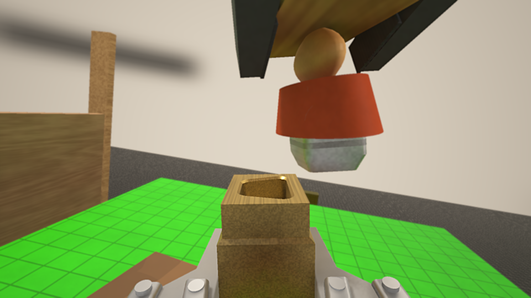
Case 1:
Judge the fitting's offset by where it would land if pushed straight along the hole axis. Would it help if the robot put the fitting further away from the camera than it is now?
Yes
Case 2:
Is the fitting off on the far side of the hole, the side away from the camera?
No
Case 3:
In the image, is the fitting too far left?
No
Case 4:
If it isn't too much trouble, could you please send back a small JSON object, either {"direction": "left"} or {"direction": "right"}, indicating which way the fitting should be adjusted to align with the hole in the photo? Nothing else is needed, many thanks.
{"direction": "left"}
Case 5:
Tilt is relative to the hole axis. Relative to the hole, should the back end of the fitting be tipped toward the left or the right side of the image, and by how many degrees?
Toward the right side, 4 degrees
